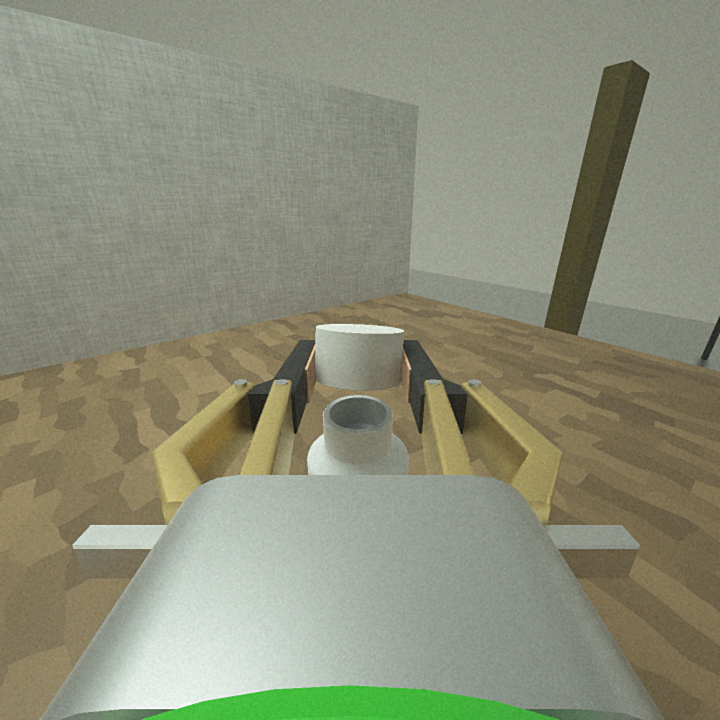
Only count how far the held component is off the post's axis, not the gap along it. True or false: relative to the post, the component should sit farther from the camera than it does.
True
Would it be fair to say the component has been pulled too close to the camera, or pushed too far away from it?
pulled
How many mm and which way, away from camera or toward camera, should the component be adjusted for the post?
5.3 mm away from the camera.
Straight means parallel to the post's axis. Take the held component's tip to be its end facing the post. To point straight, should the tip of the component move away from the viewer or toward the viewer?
away
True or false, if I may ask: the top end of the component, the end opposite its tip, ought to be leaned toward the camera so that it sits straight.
True
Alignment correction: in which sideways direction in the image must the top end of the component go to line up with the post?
Left
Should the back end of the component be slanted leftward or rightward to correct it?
It should be slanted leftward.
